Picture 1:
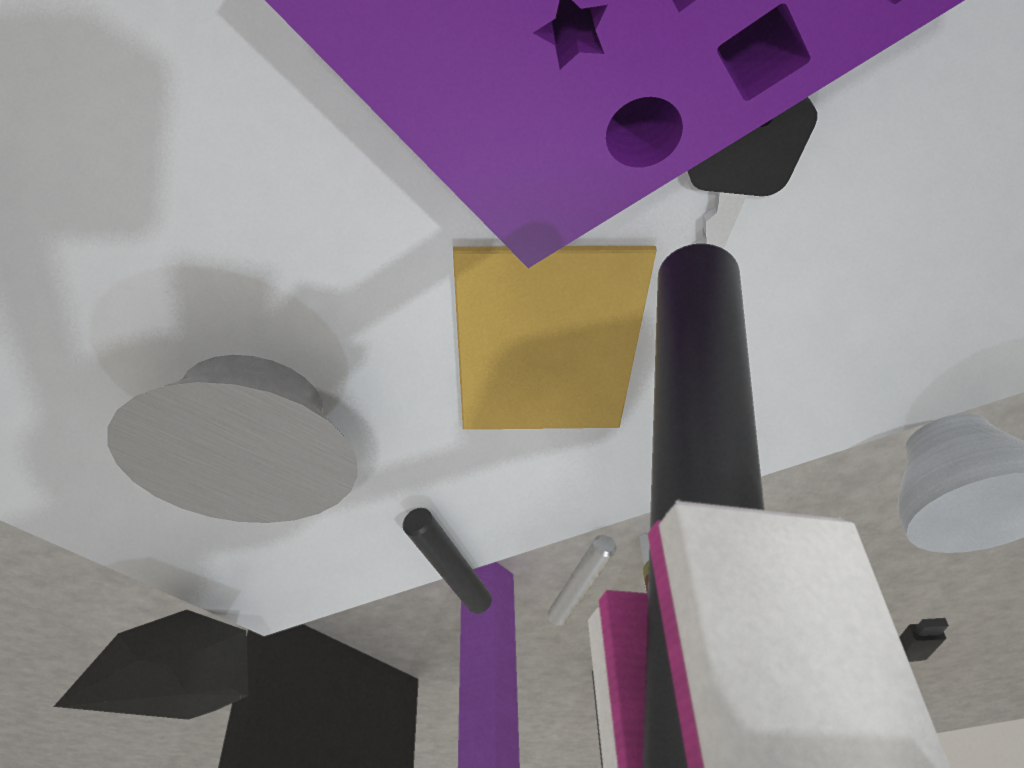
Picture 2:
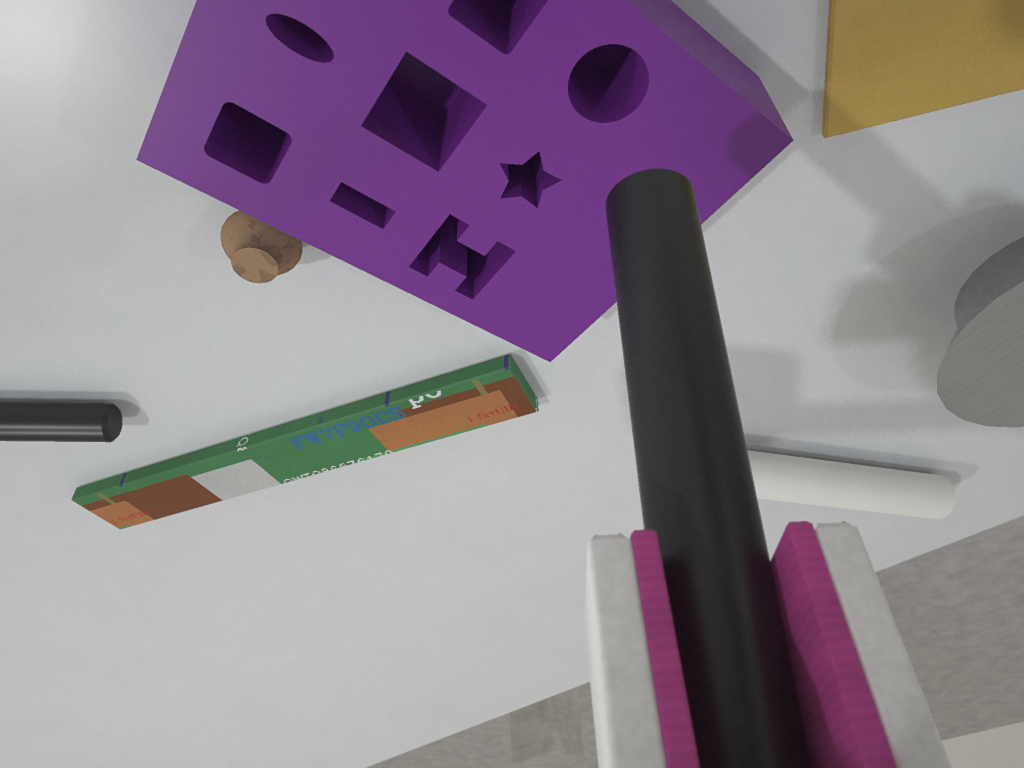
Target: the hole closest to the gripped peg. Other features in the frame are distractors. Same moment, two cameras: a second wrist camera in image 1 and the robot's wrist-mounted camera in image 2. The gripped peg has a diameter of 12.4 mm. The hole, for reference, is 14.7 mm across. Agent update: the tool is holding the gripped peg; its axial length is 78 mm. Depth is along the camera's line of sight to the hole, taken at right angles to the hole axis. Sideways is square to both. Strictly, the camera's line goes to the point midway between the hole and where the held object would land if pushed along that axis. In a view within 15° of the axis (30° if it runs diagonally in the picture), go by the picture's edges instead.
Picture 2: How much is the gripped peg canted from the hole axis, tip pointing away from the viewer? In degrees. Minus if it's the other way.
-11
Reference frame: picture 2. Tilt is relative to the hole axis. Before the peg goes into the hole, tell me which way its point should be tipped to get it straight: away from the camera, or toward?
Away
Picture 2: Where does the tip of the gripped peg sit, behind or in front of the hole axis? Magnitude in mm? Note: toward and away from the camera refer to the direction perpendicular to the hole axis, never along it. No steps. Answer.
2.7 mm in front
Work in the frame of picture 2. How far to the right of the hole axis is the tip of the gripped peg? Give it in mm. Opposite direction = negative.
1.8
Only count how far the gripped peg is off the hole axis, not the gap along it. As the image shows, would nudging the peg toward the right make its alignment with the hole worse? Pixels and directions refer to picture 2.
Yes
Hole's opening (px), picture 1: (644, 133)
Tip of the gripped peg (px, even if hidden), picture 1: (698, 272)
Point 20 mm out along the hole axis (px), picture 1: (661, 193)
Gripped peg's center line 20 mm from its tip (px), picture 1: (701, 358)
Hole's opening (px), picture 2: (608, 85)
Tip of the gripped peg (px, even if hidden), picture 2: (648, 195)
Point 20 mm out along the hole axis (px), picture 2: (622, 143)
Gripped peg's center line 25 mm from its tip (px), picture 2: (672, 343)
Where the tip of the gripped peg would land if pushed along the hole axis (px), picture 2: (614, 67)
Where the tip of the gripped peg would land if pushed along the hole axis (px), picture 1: (657, 140)
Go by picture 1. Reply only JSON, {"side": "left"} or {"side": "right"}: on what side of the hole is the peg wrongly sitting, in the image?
{"side": "right"}
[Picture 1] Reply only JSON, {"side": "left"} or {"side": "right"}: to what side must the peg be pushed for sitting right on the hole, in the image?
{"side": "left"}
